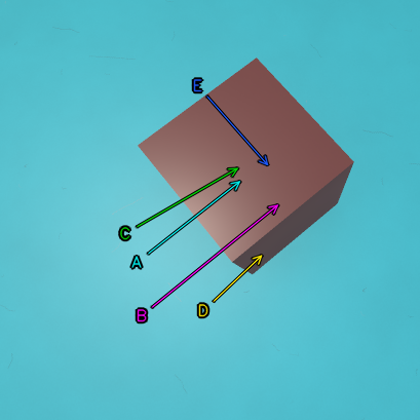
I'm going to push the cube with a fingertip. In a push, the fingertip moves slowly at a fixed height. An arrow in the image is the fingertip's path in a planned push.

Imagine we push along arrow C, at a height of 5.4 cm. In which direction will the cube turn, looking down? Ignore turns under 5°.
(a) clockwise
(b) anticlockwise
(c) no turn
c

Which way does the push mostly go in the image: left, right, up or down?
right

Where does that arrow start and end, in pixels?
From [137, 226] to [237, 168]
